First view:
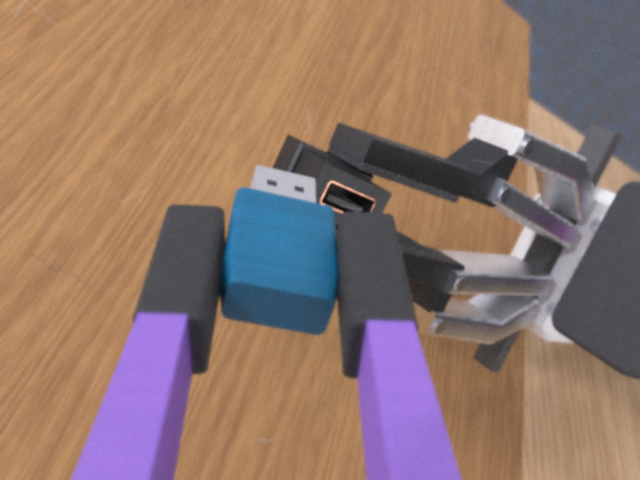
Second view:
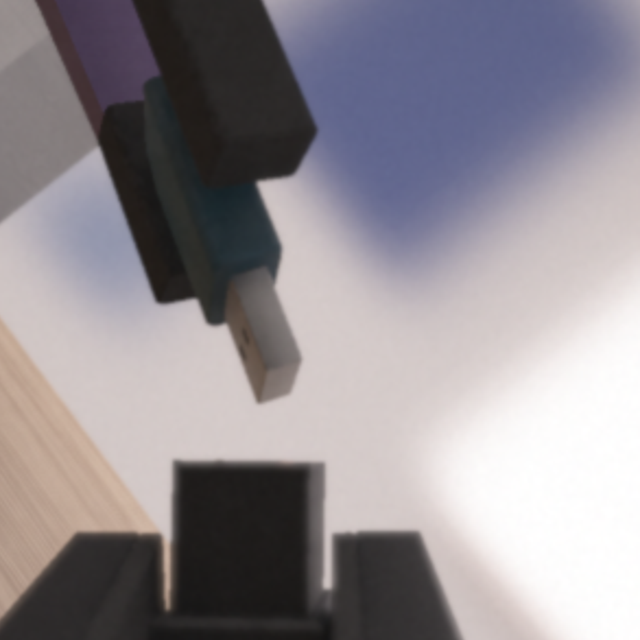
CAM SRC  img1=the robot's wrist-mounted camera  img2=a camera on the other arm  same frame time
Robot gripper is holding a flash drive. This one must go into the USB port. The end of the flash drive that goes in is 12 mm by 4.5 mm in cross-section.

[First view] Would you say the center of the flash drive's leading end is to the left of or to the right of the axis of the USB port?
Left

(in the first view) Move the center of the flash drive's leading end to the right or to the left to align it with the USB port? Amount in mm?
Right, 18.2 mm

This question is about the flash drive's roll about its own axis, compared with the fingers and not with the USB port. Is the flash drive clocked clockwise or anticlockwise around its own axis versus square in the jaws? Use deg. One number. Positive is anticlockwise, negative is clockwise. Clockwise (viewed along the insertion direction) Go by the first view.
-12
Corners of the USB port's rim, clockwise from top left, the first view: [330, 181], [375, 201], [365, 221], [320, 202]
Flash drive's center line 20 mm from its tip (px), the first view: [281, 240]
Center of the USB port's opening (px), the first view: [348, 201]

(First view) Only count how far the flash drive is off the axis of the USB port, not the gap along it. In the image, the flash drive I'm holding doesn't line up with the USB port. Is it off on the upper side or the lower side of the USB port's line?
upper

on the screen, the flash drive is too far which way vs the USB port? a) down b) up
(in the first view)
b
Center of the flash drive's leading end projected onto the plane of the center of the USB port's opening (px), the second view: [278, 461]
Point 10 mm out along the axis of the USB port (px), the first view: [367, 215]

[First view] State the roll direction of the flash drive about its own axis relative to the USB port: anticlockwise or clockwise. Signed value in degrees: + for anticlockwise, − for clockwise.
+15
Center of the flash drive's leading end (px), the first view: [283, 180]
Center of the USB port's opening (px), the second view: [256, 461]
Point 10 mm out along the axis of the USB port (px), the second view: [258, 355]
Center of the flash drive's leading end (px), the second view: [279, 383]
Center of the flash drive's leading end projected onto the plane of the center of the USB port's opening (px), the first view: [270, 169]
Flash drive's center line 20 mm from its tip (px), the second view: [221, 233]
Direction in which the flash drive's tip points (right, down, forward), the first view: [-0.03, -0.59, 0.80]

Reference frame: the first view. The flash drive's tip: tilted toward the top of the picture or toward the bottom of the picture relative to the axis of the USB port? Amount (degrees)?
Up, 15°

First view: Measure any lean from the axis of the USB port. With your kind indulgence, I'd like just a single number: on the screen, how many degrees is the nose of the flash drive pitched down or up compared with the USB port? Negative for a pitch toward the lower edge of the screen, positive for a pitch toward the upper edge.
+15°

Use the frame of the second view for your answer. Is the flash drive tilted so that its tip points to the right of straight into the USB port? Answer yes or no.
yes

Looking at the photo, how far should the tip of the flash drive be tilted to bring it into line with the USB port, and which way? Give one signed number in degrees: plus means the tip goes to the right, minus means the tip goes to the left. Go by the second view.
-21°

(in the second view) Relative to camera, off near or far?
Far
